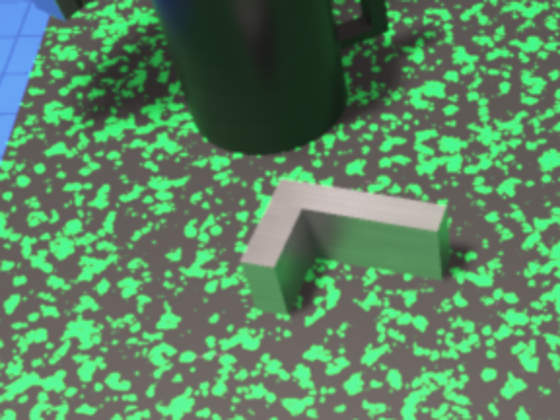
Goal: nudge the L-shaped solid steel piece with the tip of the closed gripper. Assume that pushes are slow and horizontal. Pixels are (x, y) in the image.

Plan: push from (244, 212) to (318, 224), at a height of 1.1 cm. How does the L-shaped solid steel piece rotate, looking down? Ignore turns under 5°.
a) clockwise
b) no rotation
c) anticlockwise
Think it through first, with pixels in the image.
In the image, it goes mostly right.
The center of mass is at (337, 238). Projected to the push's height, it's at (339, 247).
The push's line passes above the center of mass.
Pushing right, above the center of mass, turns it clockwise.
Answer: a
